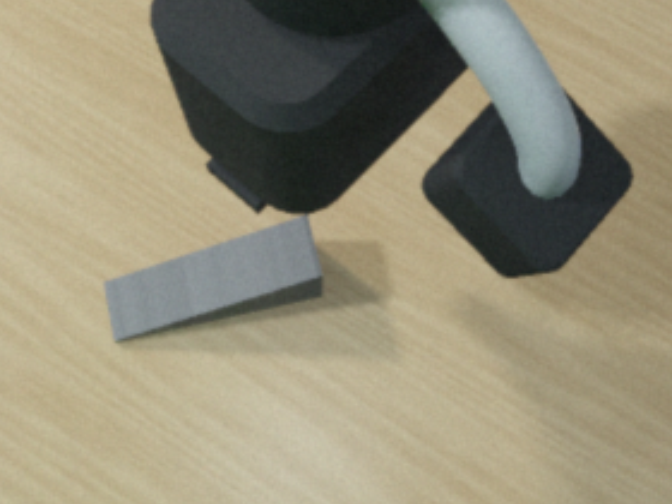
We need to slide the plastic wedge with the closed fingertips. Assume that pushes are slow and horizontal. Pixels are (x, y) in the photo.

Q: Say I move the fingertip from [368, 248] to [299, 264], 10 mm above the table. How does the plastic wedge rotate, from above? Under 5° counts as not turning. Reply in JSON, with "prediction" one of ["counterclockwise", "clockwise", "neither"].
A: {"prediction": "neither"}
